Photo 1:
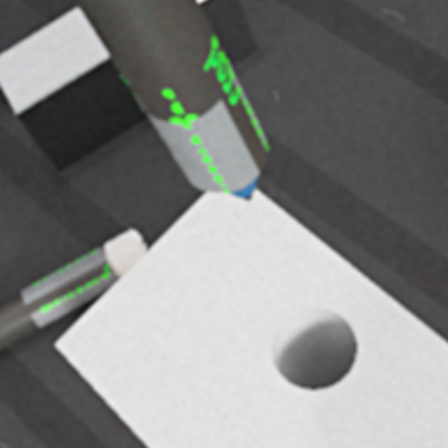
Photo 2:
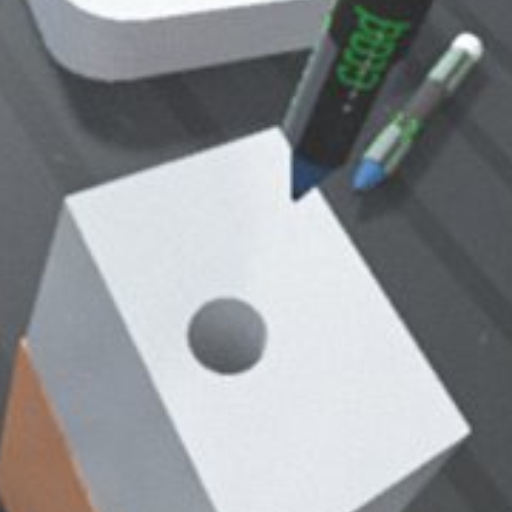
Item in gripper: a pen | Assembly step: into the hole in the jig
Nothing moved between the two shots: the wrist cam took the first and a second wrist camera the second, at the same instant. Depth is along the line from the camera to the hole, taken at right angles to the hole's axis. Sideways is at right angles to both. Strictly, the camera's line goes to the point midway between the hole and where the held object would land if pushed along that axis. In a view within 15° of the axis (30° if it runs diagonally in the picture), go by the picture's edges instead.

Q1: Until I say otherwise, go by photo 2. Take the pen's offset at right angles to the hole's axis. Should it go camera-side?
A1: No.
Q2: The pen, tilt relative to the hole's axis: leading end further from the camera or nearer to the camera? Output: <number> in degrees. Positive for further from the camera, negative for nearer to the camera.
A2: -2.9
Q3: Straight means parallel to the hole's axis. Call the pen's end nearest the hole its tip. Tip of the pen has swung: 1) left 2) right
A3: 2
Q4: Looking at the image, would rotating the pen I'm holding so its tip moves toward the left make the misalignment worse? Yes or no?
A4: No
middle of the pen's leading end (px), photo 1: (248, 197)
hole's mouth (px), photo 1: (314, 348)
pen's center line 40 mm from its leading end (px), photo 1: (161, 42)
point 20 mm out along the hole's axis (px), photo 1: (284, 297)
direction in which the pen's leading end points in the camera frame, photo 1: [0.37, 0.50, 0.78]
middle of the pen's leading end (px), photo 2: (294, 200)
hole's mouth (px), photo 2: (228, 335)
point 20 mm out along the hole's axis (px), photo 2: (261, 269)
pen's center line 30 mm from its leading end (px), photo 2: (364, 45)
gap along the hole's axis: 43.6 mm
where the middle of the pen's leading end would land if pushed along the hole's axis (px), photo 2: (216, 356)
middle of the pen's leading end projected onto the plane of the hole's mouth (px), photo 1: (318, 323)
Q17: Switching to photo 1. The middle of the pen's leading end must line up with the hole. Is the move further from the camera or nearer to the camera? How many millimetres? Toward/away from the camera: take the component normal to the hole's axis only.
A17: nearer, 3.2 mm
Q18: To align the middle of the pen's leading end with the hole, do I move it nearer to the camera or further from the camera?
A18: nearer
